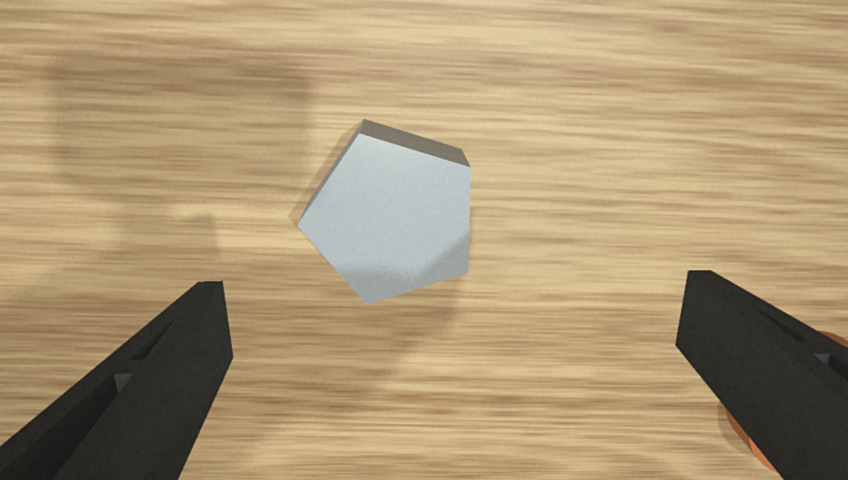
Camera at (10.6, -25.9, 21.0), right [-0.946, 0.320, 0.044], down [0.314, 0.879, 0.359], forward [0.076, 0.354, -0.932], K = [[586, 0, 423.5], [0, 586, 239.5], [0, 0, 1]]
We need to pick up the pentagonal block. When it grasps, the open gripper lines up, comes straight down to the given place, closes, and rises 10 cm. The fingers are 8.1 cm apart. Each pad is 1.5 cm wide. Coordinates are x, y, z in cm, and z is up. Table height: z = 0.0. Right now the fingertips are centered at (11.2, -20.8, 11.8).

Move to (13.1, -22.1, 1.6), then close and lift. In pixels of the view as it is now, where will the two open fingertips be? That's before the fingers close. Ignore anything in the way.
(239, 155) and (482, 152)

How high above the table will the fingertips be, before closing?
1.6 cm

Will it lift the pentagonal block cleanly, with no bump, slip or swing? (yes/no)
yes

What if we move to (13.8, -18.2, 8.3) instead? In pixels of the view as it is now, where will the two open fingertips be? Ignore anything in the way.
(215, 370) and (537, 361)

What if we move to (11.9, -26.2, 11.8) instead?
(22, 22) and (578, 19)

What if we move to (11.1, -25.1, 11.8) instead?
(108, 78) and (641, 73)

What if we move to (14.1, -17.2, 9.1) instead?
(213, 424) and (543, 414)
